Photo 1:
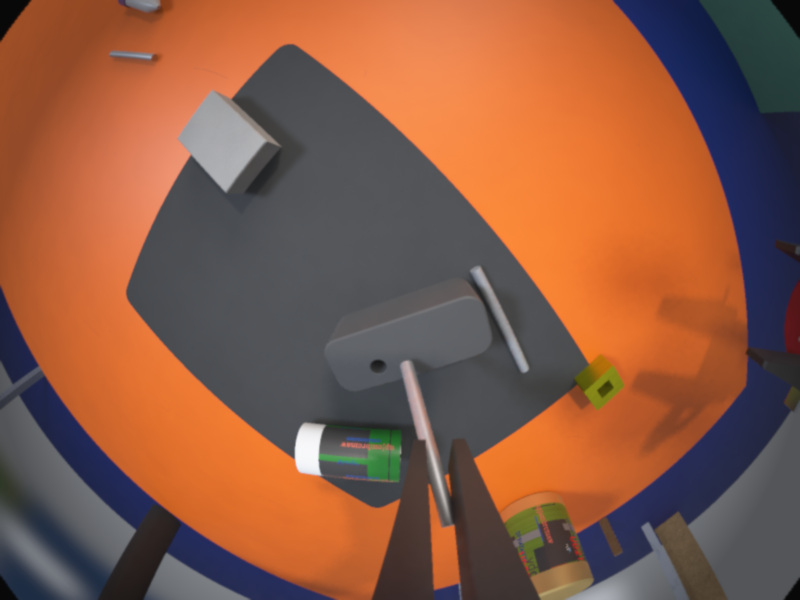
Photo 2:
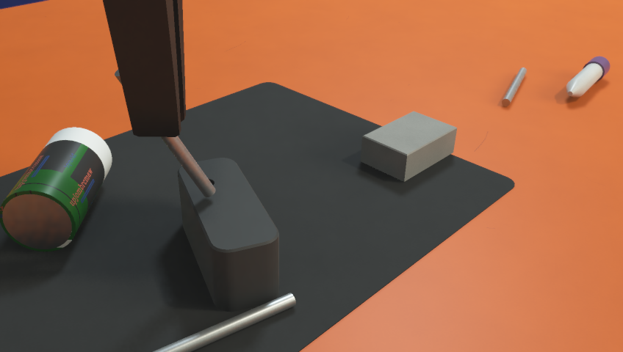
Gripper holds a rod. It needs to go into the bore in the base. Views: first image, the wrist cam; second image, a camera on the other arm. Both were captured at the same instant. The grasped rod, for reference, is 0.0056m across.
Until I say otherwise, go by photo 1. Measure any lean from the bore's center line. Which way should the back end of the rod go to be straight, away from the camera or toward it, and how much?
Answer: Toward the camera, 22 degrees.

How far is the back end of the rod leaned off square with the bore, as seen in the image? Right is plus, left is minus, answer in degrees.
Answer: 15°

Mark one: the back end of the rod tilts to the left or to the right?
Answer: right

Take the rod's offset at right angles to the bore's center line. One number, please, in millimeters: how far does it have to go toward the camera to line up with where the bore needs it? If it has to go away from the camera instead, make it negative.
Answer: -4 mm

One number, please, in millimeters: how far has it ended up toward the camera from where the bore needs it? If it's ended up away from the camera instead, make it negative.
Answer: +4 mm

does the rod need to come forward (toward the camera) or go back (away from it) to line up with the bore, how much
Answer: back, 4 mm

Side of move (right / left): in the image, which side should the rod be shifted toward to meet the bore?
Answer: Left

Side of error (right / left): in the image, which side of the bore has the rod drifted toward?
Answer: Right

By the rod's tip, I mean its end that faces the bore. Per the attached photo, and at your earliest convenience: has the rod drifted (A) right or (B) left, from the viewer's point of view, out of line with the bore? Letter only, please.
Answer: A
